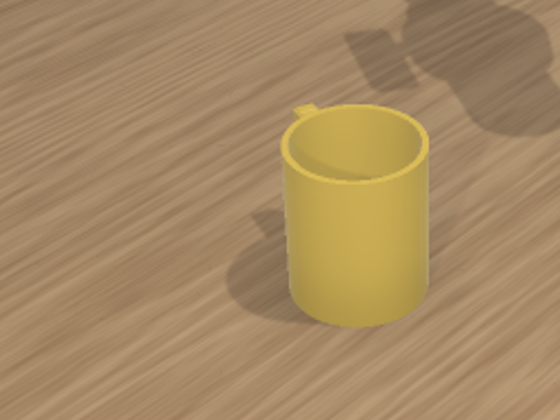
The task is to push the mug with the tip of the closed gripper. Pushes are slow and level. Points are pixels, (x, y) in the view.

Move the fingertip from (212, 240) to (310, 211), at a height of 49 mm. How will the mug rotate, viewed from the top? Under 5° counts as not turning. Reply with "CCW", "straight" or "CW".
straight
